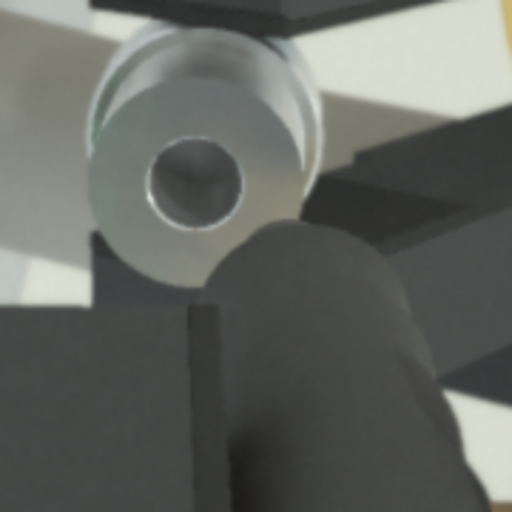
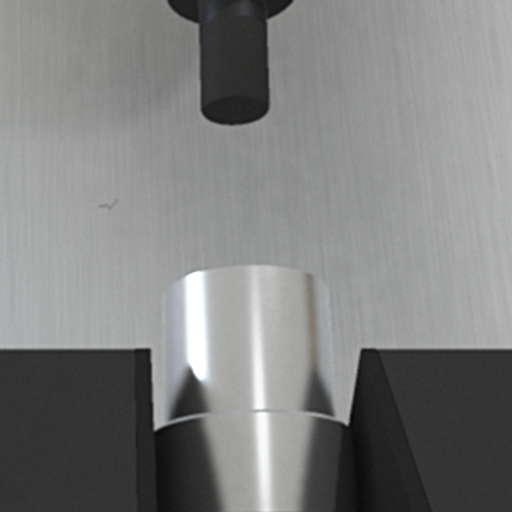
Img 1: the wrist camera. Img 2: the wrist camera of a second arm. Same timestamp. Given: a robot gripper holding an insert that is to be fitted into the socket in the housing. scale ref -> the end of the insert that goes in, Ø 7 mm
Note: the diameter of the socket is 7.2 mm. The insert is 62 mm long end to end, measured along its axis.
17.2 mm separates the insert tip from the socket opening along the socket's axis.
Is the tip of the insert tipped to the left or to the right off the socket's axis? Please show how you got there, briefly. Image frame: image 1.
Tip at x=286, y=266
30 mm back along its center line: x=325, y=427
If it were straight, that would be at x=281, y=425
The difference has a component of 43.8 px to the right
At about 18.24 px/mm, that's 43.8 / 18.24 = 2.4 mm
Its tail end leans asin(2.4 / 30) = 5° that way, so its tip points to the left
Final answer: left
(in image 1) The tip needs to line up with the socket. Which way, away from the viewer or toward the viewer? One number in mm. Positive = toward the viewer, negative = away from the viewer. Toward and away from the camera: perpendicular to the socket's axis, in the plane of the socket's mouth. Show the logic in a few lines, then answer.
Image 1: tip at x=286, y=266, socket at x=195, y=184
Image 2: tip at x=235, y=111, socket at x=245, y=296
Let g be the gap along the axis, d the offset away from image 1's camera, and s the offset to the right in image 1
s ≈ 7.2 mm
In image 1 it looks 4.4 mm out along the axis: 0.26 g + 0.96 d - 0.08 s = 4.4
In image 2 it looks 18.7 mm out along the axis: 0.94 g + 0.01 d + 0.35 s = 18.7
Solving: g = 17.2 mm, d = 0.5 mm
Final answer: 0.5
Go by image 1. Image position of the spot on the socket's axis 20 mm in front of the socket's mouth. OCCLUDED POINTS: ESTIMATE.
x=180, y=259
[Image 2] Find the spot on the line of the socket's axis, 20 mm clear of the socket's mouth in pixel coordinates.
x=238, y=122
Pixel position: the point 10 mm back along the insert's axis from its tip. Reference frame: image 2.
x=232, y=21
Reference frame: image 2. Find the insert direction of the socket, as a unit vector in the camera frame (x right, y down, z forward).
[0.00, 0.95, -0.30]
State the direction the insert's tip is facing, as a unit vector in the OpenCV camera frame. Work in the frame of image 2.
[0.00, 0.97, -0.23]
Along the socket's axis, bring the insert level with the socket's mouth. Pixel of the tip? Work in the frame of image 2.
x=241, y=270
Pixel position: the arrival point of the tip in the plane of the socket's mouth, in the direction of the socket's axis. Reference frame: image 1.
x=287, y=200
